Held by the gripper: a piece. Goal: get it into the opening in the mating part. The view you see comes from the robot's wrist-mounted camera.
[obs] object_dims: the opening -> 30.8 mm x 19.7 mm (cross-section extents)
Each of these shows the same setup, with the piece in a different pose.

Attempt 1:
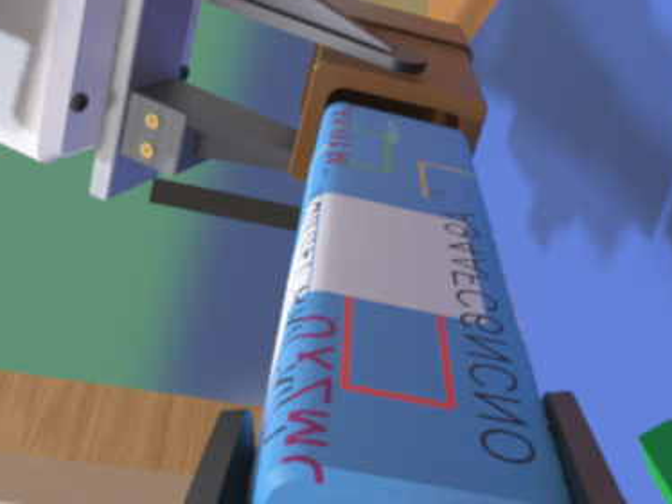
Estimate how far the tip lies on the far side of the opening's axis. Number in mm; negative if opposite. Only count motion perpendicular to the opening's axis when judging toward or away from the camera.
-0.1

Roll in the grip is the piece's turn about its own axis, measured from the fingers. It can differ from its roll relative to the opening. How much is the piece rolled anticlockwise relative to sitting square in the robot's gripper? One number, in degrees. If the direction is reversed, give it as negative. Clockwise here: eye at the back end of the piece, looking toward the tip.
-16.5

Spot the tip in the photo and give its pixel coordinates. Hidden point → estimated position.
[388, 157]

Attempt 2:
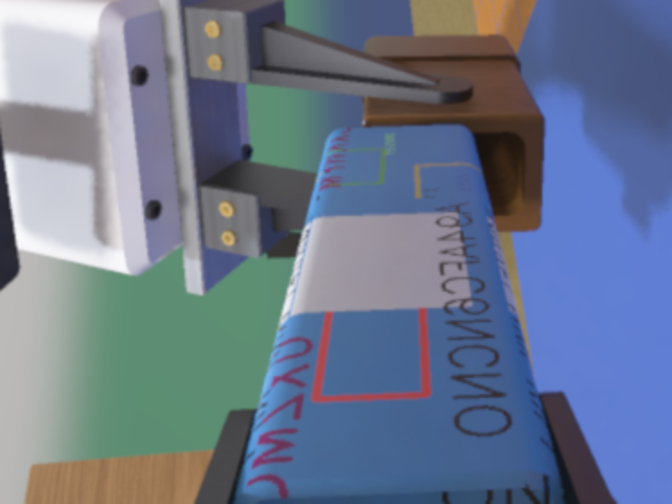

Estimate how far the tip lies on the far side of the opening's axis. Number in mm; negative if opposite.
-4.4

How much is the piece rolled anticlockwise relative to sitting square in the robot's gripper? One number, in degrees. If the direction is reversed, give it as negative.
0.0

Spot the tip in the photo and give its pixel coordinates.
[400, 168]

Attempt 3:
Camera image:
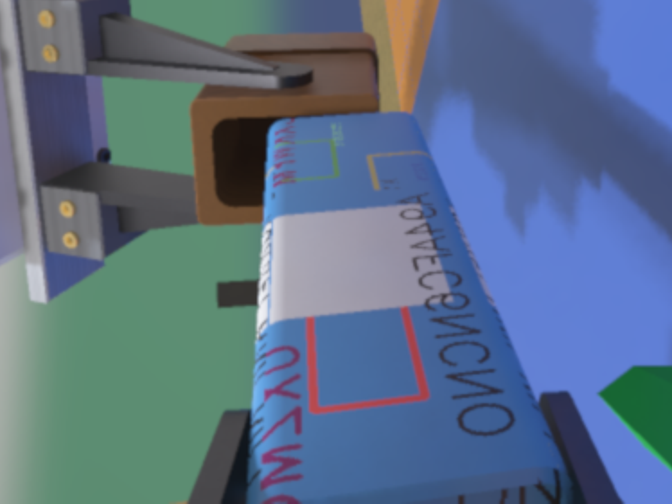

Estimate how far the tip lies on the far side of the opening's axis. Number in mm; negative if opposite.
-2.9

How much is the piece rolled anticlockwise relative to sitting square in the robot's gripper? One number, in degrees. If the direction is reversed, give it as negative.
-0.2

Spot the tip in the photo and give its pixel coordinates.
[345, 157]

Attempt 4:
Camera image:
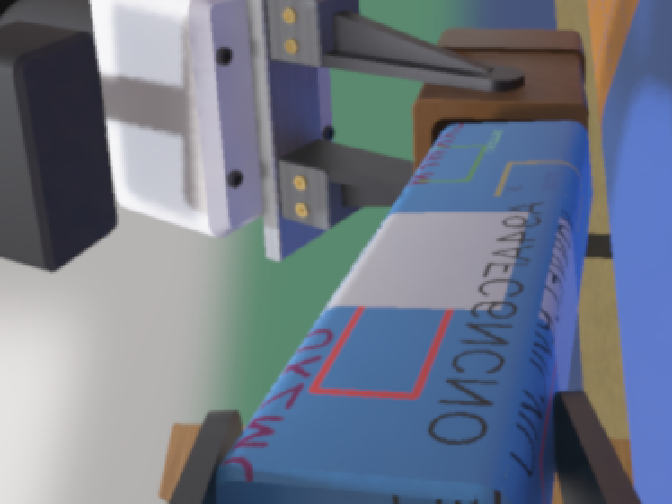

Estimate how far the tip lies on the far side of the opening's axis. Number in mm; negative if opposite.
-4.7

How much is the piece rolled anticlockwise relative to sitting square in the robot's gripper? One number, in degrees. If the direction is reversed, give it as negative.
5.9

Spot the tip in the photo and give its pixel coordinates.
[516, 165]

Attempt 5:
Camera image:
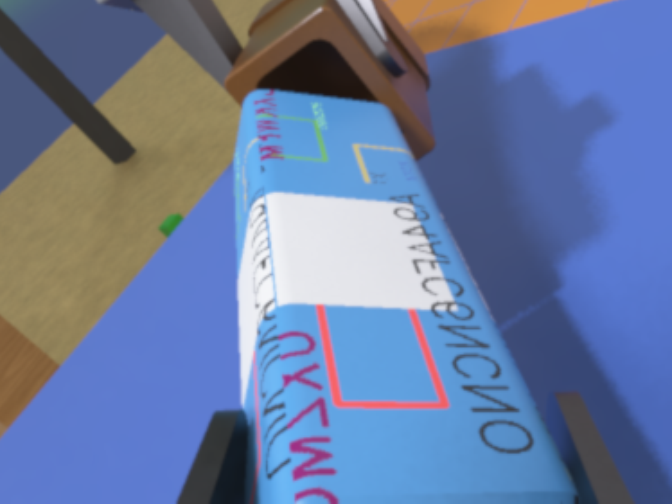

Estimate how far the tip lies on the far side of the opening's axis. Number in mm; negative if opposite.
3.6

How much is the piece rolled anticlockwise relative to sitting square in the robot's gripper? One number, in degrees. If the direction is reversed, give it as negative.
-13.9

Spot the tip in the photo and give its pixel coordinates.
[313, 138]

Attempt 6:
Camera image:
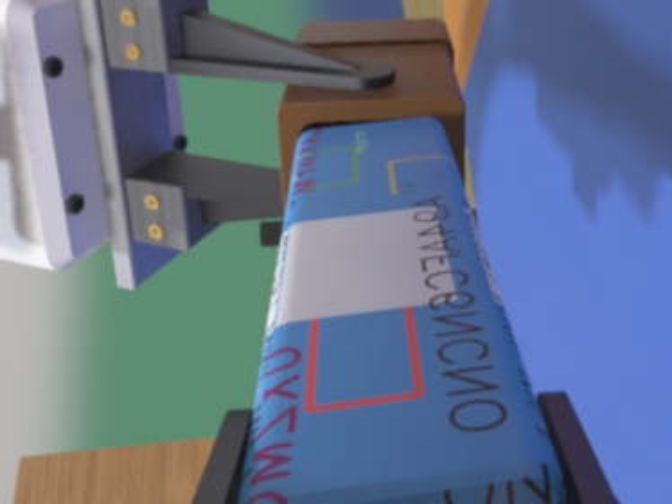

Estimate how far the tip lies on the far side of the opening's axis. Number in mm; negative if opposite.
0.0

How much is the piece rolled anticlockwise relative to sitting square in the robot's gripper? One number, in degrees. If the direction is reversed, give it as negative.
3.8

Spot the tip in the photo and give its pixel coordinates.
[373, 165]

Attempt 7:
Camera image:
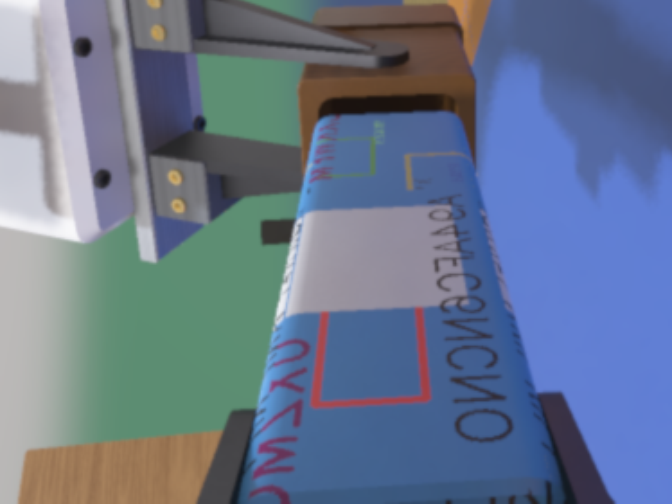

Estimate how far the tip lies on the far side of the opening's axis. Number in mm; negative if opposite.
0.0

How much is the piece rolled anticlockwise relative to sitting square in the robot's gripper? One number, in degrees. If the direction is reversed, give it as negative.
0.0

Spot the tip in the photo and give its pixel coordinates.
[389, 156]

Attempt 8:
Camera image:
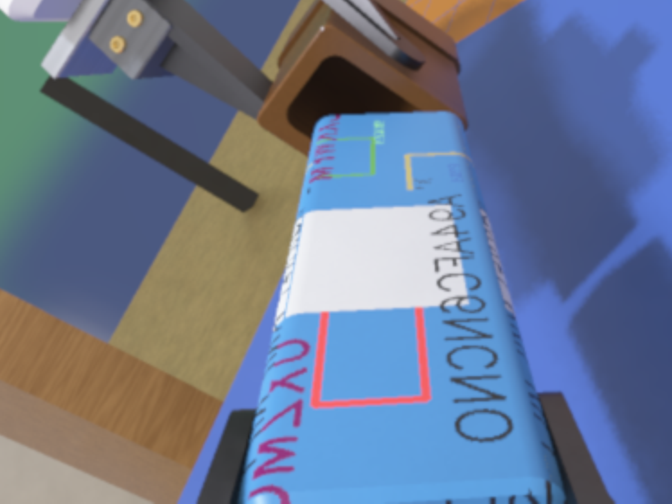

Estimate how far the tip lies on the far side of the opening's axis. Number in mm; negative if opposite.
3.3

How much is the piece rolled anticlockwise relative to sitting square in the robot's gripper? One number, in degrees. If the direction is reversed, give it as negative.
0.0

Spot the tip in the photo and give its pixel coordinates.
[389, 156]
